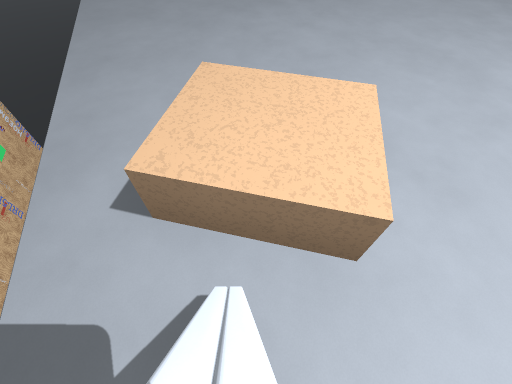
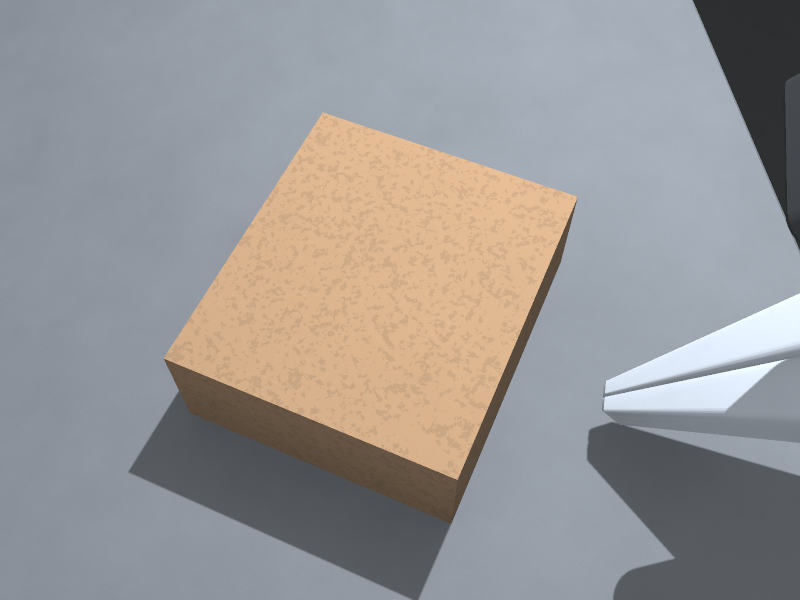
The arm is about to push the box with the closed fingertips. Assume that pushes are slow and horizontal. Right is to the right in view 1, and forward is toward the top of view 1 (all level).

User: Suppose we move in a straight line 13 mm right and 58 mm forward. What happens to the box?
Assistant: It slides along with almost no turn.

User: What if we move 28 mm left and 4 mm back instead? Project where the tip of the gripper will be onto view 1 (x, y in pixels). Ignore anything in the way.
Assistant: [167, 305]

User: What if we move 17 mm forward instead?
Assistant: [230, 261]

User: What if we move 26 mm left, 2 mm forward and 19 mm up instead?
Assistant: [162, 278]
